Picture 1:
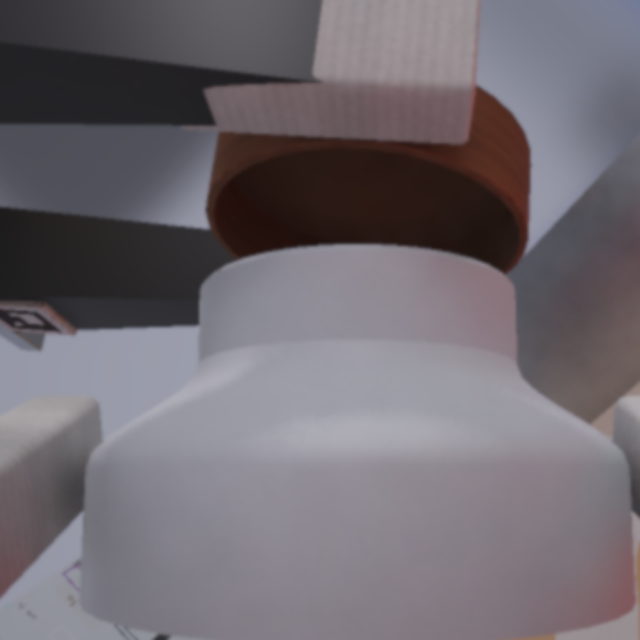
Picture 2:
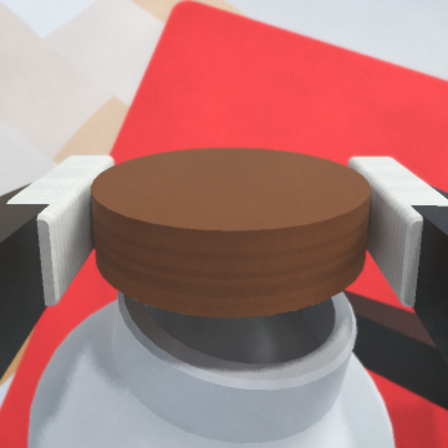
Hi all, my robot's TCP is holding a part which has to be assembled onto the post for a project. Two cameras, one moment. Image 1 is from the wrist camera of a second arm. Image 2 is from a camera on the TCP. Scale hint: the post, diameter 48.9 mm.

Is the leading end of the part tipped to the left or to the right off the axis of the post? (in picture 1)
left

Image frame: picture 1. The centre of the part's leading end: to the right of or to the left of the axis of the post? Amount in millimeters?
1 mm right

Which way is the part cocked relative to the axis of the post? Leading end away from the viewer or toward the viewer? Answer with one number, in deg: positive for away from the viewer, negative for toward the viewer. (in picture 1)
-9

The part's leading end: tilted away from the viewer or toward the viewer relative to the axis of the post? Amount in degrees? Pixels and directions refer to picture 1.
9° toward

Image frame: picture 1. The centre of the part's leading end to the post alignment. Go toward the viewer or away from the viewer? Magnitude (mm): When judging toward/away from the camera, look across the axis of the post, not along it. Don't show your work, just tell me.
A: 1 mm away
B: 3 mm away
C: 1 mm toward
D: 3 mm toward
D

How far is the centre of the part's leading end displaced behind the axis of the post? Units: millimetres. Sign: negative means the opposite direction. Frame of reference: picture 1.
3
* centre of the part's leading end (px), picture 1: [365, 240]
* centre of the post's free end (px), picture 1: [357, 294]
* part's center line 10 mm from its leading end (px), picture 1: [371, 187]
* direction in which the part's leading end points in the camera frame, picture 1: [-0.10, 0.96, -0.27]
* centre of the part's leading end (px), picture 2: [230, 243]
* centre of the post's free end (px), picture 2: [239, 290]
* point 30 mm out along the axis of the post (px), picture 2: [265, 155]
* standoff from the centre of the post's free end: 10 mm
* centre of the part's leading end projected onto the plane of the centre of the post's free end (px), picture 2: [223, 285]
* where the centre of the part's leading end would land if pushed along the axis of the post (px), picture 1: [365, 299]

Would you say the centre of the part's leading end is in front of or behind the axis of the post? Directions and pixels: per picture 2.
behind

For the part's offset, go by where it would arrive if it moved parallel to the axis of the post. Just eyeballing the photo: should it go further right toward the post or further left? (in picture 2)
It should go further right.

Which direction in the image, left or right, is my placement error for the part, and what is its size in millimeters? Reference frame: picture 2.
Left, 3 mm
